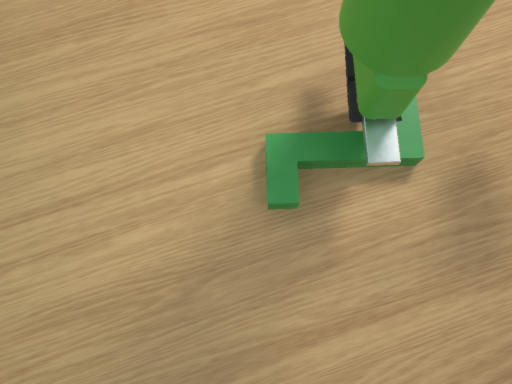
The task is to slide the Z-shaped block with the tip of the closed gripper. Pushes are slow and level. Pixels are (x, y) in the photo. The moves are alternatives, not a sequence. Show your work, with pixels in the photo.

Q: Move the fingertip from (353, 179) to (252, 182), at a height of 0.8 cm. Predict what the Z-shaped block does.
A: Center of mass: (342, 149)
Looking along the push, its line passes 2.2 cm left of the center of mass.
Pushing on the left turns it clockwise.
Answer: It slides, and turns clockwise by about 10° (seen from above).

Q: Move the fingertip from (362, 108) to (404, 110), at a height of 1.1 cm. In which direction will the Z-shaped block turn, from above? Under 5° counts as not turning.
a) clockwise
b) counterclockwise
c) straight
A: Center of mass: (342, 149)
Looking along the push, its line passes 3.2 cm left of the center of mass.
Pushing on the left turns it clockwise.
Answer: a
